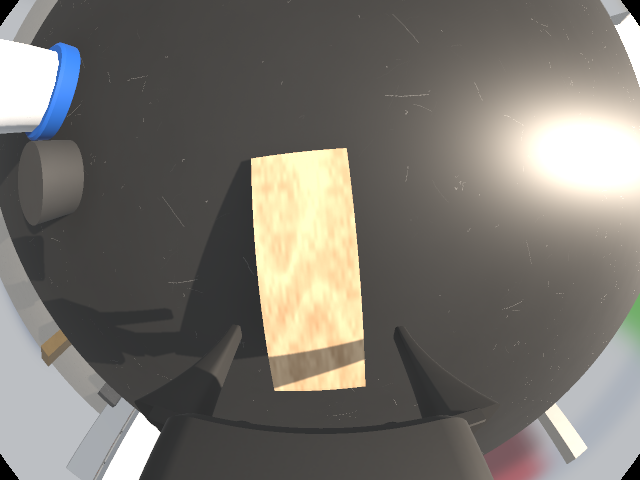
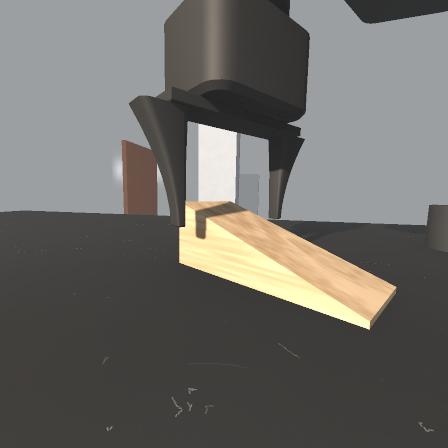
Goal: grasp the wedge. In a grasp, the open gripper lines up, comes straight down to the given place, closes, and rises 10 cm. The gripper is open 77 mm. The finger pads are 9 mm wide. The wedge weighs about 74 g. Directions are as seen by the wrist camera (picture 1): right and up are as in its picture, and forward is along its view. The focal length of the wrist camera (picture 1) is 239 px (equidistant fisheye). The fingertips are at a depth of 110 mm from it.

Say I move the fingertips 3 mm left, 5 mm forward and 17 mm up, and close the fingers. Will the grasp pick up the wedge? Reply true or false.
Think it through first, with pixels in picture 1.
Open fingertips: (236, 295) and (388, 297)
Their height above the table: 20 mm
Way in: clear.
The fingers overlap it by 9 mm from their tips.
Width at the pads: 47 mm
Once gripped, the pads press on it about 5° from head-on.
Weight: about 74 g
Center of mass: (312, 299), 4 mm horizontally from the middle of where it's gripped
The pads can hold that.
Answer: true

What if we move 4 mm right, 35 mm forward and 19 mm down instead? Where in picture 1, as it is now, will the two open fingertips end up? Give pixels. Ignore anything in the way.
(264, 339) and (381, 339)

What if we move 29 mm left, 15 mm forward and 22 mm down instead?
(208, 350) and (334, 358)
